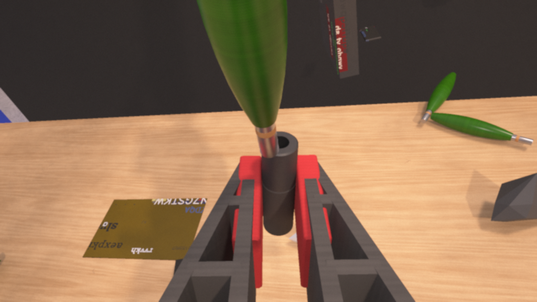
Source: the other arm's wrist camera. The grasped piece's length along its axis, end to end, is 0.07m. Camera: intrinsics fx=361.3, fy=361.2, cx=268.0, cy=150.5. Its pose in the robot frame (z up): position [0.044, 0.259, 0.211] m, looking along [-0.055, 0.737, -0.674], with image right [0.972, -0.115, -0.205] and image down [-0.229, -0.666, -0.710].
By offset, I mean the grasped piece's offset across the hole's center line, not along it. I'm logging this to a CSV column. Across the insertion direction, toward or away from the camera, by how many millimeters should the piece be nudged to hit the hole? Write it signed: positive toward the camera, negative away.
-4.6
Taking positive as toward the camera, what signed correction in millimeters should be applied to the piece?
-4.6 mm
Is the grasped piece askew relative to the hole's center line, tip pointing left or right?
Right
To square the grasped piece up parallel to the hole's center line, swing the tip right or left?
Left
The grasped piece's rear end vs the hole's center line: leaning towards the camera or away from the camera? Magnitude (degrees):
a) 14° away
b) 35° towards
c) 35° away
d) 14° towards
d
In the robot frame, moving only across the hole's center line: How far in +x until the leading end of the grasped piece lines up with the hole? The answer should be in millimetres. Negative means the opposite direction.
+3.0
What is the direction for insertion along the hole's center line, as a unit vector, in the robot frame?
[-0.20, 0.01, -0.98]
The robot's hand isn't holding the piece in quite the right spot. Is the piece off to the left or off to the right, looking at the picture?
It's off to the left.
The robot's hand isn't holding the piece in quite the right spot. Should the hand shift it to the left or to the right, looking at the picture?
It should shift it to the right.
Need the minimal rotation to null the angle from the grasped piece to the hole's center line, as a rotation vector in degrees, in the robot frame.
[-13, 7, 3]
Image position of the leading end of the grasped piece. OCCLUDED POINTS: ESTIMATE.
(269, 150)
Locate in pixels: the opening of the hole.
(279, 142)
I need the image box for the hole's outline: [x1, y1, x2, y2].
[270, 135, 289, 148]
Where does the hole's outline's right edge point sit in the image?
(289, 142)
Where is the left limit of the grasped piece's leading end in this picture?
(260, 150)
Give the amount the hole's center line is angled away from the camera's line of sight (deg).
49
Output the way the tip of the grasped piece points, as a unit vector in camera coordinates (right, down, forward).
[0.10, 0.54, 0.83]
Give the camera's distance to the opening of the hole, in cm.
9.0 cm
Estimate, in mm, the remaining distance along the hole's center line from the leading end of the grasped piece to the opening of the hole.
1.4 mm
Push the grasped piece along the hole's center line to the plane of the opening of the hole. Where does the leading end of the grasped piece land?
(269, 154)
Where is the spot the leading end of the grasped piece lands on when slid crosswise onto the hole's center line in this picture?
(279, 137)
